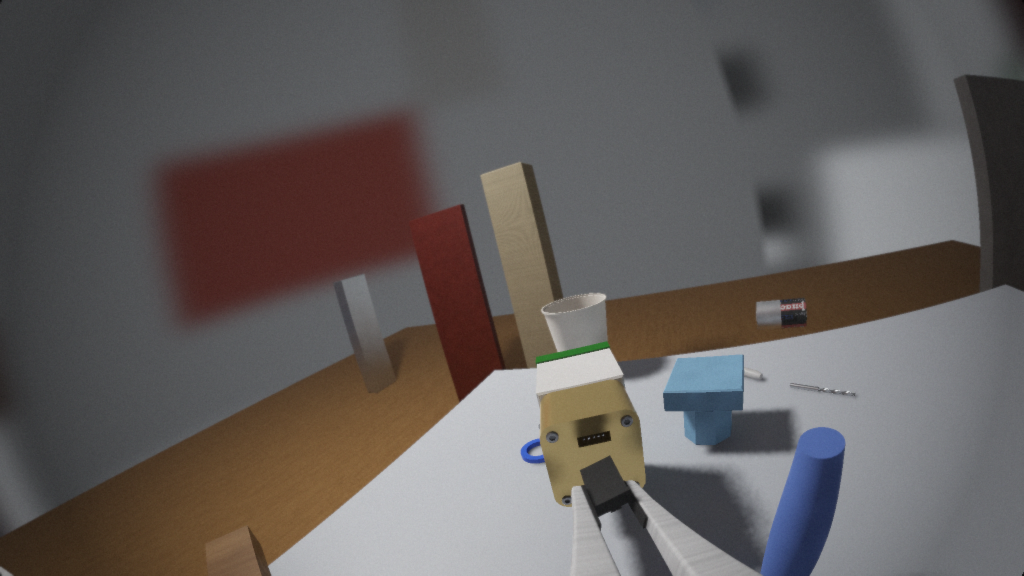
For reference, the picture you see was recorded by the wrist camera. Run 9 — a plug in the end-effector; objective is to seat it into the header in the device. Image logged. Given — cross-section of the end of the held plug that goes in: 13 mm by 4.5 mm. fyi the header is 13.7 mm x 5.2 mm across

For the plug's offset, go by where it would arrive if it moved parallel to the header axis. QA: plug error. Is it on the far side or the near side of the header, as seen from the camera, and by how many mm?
Far side, 5.3 mm

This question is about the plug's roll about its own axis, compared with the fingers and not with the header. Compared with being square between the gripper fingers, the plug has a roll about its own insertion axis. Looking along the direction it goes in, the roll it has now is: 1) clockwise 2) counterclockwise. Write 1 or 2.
2

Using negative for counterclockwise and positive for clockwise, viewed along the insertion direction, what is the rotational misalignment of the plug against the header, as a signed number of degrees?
-14°

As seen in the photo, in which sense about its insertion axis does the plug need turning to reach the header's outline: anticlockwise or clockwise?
clockwise

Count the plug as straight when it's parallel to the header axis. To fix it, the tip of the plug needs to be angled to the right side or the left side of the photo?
It needs to be angled to the right side.

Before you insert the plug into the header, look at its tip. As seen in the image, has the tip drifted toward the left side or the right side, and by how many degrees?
The left side, 6 degrees

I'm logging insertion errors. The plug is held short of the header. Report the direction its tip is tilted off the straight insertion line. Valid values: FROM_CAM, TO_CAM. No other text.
FROM_CAM

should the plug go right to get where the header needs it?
yes

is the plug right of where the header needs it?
no

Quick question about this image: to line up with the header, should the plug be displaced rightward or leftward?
It should be displaced rightward.
